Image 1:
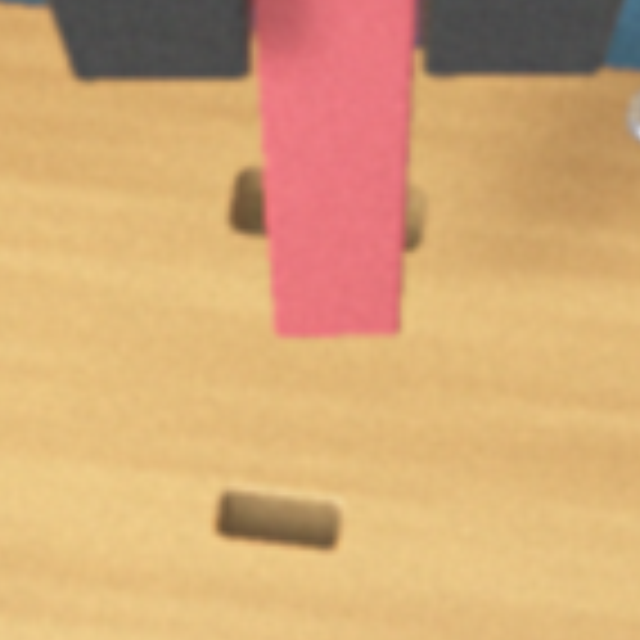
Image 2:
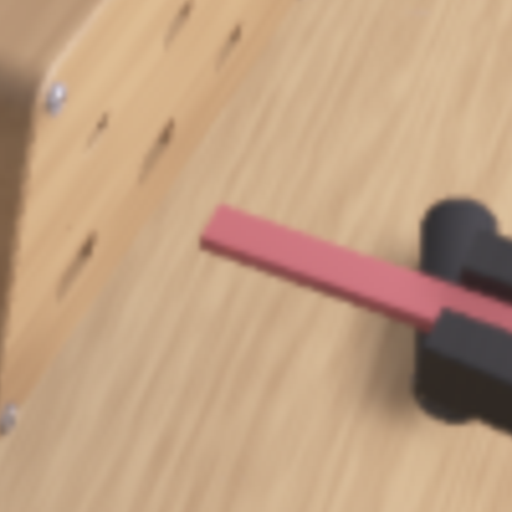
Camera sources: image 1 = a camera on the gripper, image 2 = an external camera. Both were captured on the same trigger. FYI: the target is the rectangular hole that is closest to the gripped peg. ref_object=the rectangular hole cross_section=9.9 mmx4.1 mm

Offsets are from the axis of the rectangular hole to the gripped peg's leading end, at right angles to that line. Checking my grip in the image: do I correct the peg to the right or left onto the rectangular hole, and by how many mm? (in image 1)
Left, 5.0 mm
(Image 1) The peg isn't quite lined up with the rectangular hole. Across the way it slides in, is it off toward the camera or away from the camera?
away
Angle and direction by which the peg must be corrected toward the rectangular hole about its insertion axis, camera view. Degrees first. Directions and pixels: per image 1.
8° clockwise
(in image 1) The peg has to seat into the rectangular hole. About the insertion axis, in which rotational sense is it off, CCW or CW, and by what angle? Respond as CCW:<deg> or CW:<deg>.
CCW:8
